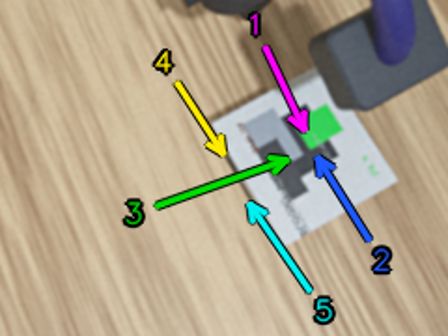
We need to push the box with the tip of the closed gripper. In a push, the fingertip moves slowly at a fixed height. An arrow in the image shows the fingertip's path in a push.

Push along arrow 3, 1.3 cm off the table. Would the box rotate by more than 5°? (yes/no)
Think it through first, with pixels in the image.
The push goes from [157, 205] to [286, 159].
In the image, it goes mostly right.
The center of mass is at [299, 156].
The push's line passes through the center of mass.
Pushing right, through the center of mass, slides it with almost no turn.
Answer: no
